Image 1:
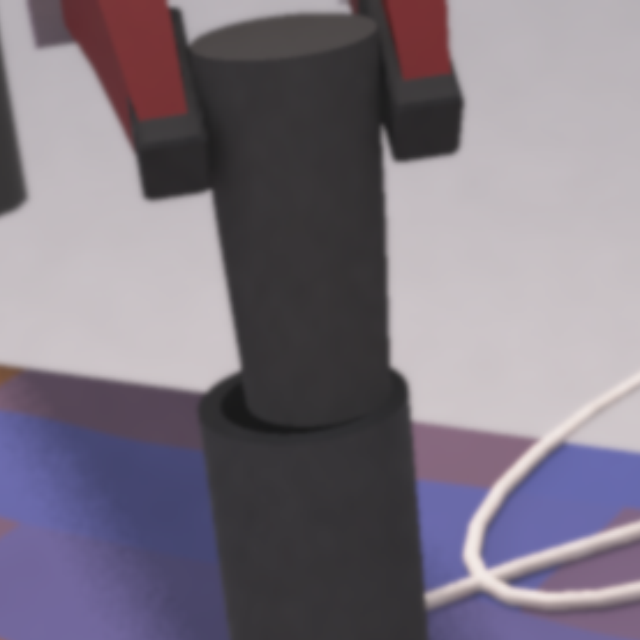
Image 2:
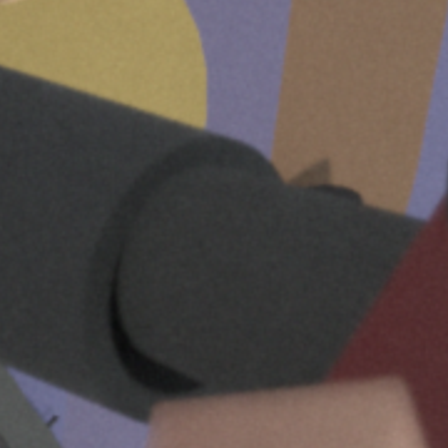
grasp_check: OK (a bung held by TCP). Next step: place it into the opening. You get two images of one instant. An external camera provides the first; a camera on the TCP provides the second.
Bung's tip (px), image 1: [318, 395]
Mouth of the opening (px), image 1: [302, 397]
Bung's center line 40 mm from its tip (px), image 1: [287, 82]
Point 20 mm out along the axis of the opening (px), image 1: [286, 248]
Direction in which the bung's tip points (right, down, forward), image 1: [0.11, 0.87, 0.47]
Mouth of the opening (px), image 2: [197, 284]
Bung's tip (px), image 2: [195, 265]
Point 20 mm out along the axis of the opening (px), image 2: [370, 348]
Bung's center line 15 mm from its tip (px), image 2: [324, 312]
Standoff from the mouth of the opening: 0.2 mm
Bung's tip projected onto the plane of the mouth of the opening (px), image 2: [194, 264]
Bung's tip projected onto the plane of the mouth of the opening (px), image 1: [318, 396]
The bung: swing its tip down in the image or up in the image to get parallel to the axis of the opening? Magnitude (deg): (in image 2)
Down, 0.1 degrees
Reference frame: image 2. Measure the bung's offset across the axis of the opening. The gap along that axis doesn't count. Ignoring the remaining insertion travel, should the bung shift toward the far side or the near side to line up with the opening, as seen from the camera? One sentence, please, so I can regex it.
It should shift toward the far side.
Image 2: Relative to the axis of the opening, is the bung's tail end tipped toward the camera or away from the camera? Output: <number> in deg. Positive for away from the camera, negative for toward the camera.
-0.4
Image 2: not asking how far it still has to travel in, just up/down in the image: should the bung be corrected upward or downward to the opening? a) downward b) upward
a
